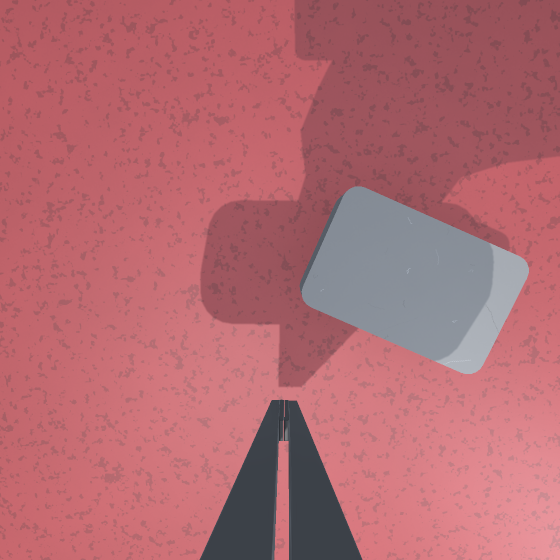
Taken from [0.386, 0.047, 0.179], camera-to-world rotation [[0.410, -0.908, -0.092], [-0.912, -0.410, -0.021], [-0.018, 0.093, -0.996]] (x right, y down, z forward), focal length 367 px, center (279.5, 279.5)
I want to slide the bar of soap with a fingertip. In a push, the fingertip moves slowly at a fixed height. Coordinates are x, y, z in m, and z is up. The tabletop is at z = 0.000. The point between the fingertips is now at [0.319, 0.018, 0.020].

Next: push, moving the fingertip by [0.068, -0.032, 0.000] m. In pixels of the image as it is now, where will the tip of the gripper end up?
[414, 301]

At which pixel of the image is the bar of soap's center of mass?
[404, 279]

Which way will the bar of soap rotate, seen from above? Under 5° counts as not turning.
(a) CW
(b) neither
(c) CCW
c
